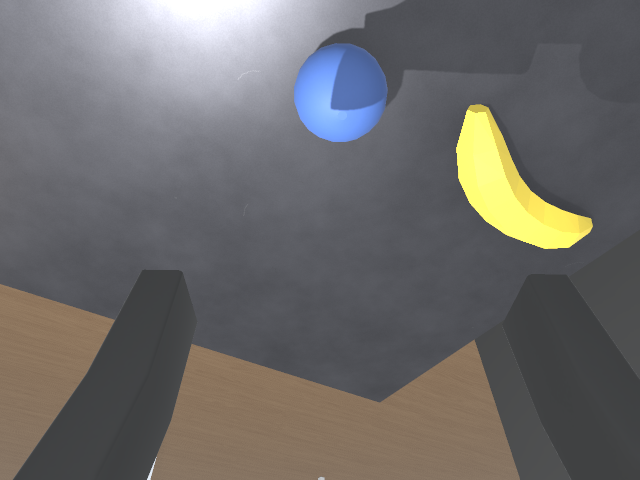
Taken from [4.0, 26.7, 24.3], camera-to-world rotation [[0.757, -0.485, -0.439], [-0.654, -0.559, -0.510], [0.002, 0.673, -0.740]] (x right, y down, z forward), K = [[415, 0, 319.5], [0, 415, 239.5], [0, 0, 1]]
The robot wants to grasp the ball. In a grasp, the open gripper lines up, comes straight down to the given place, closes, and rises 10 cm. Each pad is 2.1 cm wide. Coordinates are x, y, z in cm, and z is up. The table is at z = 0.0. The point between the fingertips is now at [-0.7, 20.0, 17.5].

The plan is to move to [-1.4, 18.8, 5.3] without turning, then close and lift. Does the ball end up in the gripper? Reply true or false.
false

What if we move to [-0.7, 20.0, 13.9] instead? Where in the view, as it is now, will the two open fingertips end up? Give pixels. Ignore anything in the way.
[216, 210] and [474, 213]

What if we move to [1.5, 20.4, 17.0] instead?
[238, 234] and [588, 238]
